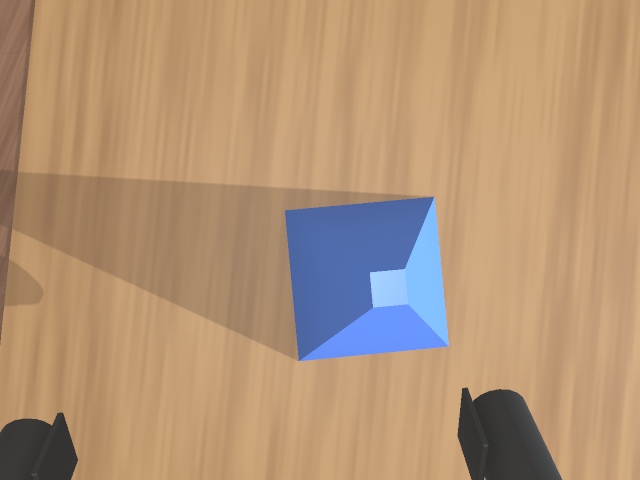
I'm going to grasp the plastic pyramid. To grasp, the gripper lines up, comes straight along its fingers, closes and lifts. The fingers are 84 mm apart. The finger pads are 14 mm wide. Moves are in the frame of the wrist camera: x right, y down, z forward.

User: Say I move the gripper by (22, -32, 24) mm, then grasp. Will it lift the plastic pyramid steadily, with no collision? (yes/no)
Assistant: yes
